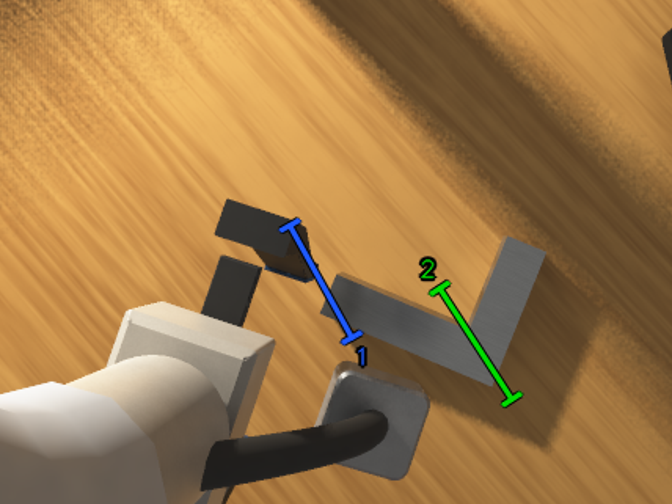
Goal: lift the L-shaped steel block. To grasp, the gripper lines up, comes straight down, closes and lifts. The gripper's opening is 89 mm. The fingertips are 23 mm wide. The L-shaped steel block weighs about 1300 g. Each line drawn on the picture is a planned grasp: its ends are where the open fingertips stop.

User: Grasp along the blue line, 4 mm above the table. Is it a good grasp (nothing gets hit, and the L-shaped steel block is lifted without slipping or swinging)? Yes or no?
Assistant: No
